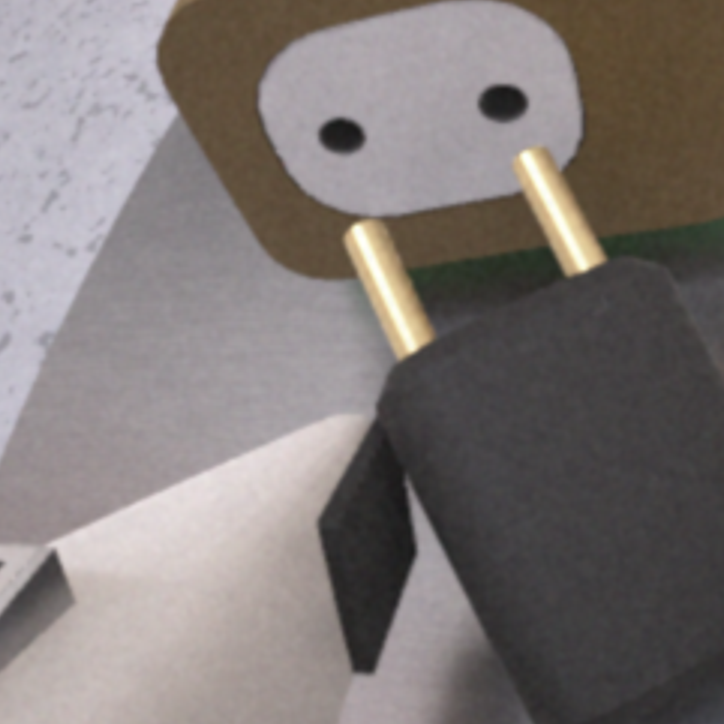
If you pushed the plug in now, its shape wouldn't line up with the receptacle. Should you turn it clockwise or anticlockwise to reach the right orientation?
Turn it anticlockwise.
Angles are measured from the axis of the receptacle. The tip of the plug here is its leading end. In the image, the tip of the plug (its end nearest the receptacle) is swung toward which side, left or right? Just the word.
left
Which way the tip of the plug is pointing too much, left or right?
It points too much to the left.
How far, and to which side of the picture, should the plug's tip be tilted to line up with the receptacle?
28° to the right
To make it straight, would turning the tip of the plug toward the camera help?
No
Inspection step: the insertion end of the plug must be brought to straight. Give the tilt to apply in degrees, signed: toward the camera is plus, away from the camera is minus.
-21°
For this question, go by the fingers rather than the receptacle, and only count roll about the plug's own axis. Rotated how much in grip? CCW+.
-11°
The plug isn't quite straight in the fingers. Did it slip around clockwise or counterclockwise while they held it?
It slipped around clockwise, 11 degrees.
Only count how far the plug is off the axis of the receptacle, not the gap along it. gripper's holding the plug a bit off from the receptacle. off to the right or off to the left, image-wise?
to the right
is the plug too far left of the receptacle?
no
